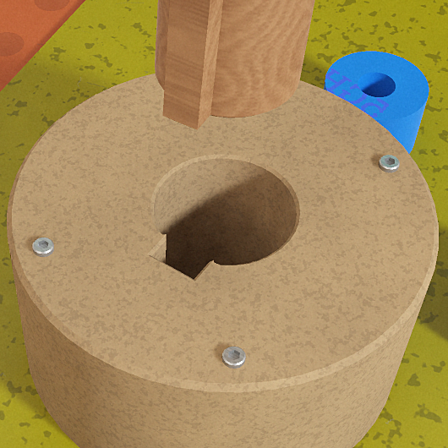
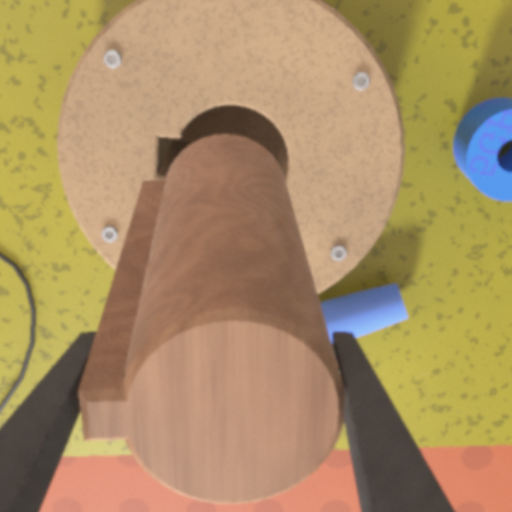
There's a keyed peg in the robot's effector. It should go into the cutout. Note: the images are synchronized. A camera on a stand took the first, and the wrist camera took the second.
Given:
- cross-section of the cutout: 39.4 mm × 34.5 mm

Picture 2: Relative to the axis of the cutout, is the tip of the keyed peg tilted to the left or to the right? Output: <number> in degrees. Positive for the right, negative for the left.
-3
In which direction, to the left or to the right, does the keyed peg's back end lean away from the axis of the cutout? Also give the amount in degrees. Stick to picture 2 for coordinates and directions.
3 degrees right
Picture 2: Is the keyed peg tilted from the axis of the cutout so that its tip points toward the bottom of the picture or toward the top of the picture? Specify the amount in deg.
0 degrees
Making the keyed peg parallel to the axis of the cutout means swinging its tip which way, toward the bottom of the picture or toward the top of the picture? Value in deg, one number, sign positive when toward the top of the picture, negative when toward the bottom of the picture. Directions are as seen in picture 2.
0
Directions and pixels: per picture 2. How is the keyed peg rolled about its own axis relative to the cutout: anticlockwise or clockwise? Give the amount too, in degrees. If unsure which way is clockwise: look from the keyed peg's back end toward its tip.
5 degrees anticlockwise
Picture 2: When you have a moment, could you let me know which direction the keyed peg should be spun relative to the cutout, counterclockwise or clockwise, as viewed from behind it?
Clockwise
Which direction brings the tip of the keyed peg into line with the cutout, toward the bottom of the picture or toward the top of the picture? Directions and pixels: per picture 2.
down
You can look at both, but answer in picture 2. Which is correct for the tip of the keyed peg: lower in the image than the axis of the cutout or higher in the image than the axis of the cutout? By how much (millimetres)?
2.6 mm higher
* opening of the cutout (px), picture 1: (225, 207)
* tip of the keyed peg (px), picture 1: (226, 73)
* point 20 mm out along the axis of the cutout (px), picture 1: (230, 147)
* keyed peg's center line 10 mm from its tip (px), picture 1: (231, 33)
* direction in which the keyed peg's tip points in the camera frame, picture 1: [-0.02, 0.63, 0.78]
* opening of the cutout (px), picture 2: (231, 163)
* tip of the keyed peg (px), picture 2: (225, 193)
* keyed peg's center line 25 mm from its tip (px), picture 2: (226, 226)
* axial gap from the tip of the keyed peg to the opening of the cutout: 40.3 mm
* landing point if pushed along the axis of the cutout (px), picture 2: (231, 154)
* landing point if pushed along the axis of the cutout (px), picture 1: (215, 202)
